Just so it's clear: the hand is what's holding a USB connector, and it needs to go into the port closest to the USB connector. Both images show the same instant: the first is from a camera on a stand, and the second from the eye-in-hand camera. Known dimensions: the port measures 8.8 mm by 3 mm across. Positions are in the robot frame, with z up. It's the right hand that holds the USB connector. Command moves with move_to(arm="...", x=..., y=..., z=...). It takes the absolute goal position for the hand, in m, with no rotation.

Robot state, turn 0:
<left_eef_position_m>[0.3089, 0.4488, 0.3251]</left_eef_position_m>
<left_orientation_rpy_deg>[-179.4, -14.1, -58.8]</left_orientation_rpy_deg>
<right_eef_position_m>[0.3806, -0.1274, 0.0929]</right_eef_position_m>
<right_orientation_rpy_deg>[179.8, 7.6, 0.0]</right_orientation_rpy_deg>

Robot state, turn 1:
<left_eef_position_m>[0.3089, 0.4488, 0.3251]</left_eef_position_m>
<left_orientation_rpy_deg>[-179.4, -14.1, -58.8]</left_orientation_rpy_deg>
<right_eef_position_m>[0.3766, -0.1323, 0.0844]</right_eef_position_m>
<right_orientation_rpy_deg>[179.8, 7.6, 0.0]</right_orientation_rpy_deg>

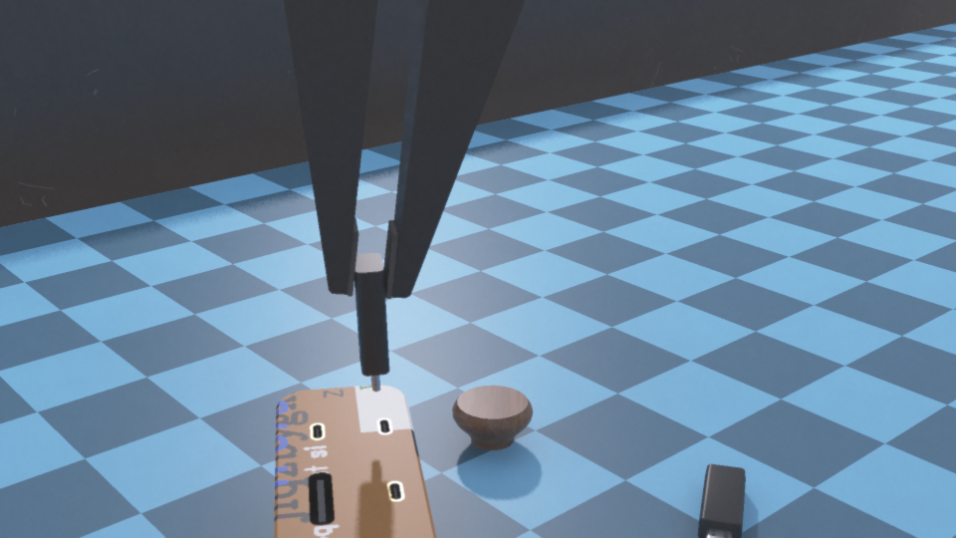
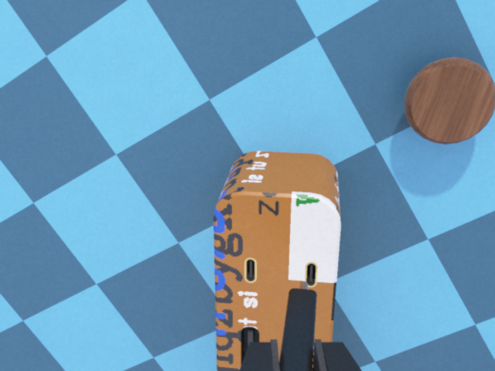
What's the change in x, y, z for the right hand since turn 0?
[-0.0040, -0.0049, -0.0085]
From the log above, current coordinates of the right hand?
[0.3766, -0.1323, 0.0844]
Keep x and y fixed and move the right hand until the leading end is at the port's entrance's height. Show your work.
Now at [0.3766, -0.1323, 0.0844]
Move by [0.0000, 0.0000, -0.0133]
x: 0.3766 + 0.0000 = 0.3766
y: -0.1323 + 0.0000 = -0.1323
z: 0.0844 - 0.0133 = 0.0711
Answer: move_to(arm="right", x=0.3766, y=-0.1323, z=0.0711)
